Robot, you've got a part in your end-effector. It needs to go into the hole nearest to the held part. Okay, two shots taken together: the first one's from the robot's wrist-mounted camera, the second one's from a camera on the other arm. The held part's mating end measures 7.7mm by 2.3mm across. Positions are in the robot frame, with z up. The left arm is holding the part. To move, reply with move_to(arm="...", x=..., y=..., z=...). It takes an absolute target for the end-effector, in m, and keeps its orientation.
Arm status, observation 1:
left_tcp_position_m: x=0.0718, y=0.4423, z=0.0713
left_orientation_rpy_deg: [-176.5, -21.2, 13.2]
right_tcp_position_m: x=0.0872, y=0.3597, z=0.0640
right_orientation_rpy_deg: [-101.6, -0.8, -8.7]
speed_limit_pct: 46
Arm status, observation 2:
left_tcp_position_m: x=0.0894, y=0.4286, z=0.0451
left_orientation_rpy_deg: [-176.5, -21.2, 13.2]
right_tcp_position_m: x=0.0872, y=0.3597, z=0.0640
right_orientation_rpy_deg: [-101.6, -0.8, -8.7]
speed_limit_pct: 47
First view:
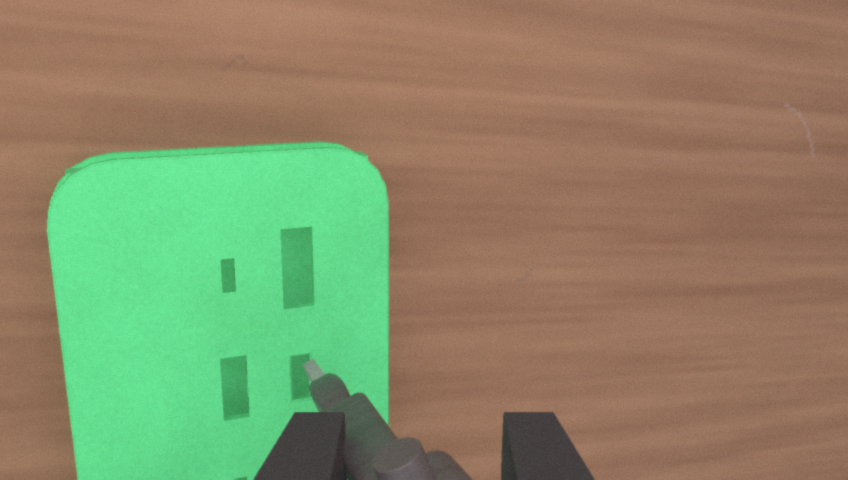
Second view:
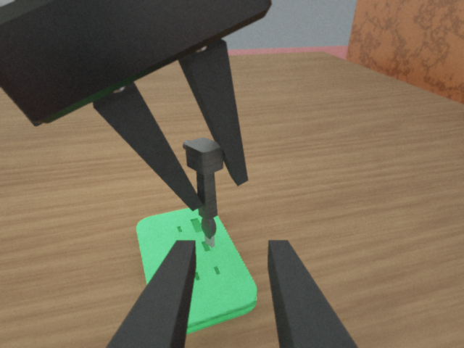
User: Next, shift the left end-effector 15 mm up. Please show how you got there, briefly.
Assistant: Now at x=0.0894, y=0.4286, z=0.0451
Move by x=0.0000, y=0.0000, z=0.0150
x: 0.0894 + 0.0000 = 0.0894
y: 0.4286 + 0.0000 = 0.4286
z: 0.0451 + 0.0150 = 0.0601
Answer: move_to(arm="left", x=0.0894, y=0.4286, z=0.0601)
